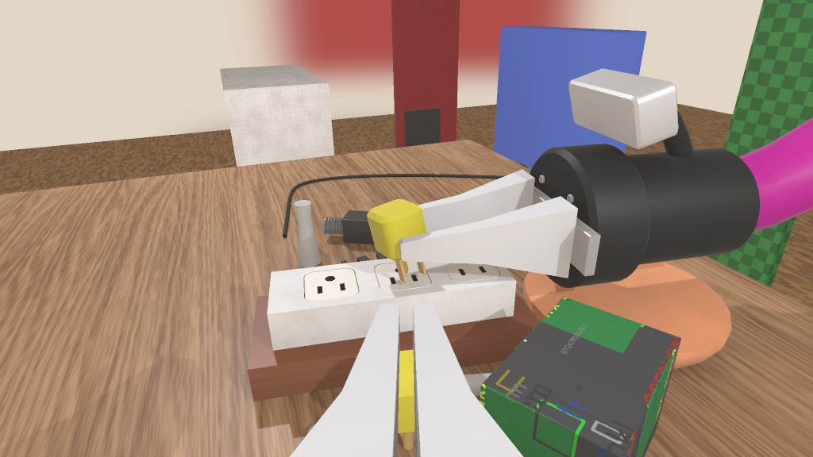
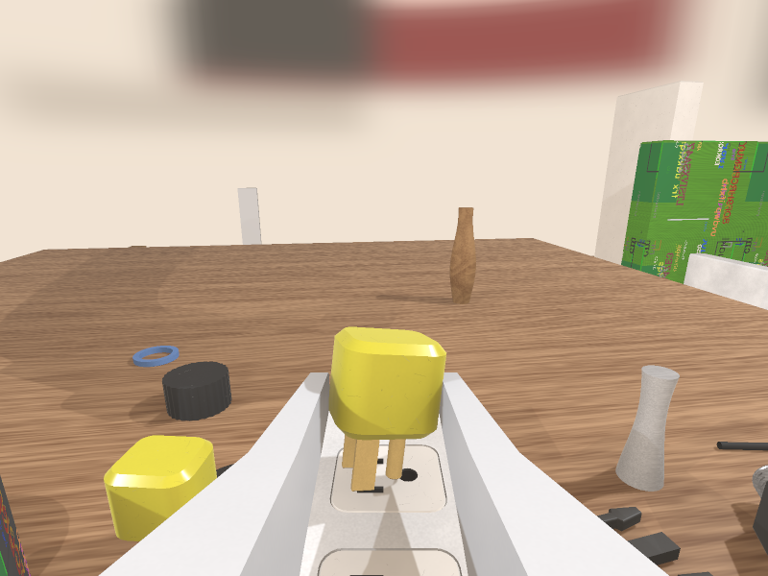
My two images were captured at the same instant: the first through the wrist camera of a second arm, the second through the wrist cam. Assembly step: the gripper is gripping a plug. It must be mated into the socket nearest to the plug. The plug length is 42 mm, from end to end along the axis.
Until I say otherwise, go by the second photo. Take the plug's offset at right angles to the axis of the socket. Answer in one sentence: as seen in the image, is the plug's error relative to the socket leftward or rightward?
Its error is leftward.
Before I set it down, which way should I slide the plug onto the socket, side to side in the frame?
Right
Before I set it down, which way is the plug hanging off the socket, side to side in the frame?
Left
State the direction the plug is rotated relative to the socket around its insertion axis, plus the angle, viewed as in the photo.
counterclockwise, 16°
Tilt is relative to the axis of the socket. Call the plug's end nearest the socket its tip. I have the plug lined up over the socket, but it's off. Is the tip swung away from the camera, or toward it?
Toward the camera.
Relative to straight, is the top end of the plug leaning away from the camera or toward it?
It leans 11 degrees away from the camera.
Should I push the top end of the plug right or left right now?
Left
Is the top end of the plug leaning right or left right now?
Right
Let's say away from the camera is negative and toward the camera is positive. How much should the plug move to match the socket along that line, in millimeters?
-3.6 mm
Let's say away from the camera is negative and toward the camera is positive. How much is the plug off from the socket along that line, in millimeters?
+3.6 mm
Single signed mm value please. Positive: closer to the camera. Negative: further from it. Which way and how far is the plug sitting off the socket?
3.6
